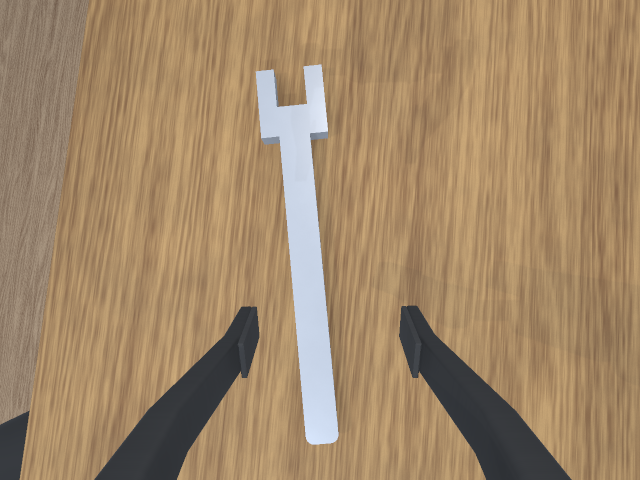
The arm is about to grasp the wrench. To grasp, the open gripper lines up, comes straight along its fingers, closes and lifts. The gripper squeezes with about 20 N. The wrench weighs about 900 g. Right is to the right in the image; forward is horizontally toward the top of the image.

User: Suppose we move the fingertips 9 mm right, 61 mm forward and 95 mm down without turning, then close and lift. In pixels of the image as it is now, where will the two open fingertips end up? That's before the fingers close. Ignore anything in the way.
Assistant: [295, 225] and [385, 224]

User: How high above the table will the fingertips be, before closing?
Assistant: 7 mm

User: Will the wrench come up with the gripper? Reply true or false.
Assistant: false

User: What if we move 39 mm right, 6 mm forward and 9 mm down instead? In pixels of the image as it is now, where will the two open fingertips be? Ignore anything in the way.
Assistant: [335, 307] and [471, 306]

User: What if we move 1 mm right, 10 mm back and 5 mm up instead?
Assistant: [257, 343] and [403, 343]

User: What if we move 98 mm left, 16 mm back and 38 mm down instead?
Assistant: [113, 337] and [227, 337]

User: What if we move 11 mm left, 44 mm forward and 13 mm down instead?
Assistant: [244, 237] and [373, 235]

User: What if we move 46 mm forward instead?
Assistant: [259, 230] and [398, 229]

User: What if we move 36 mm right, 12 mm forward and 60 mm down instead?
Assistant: [329, 289] and [434, 288]

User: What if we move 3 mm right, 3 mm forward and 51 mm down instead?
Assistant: [278, 304] and [387, 304]

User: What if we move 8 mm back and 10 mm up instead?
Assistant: [254, 341] and [404, 341]
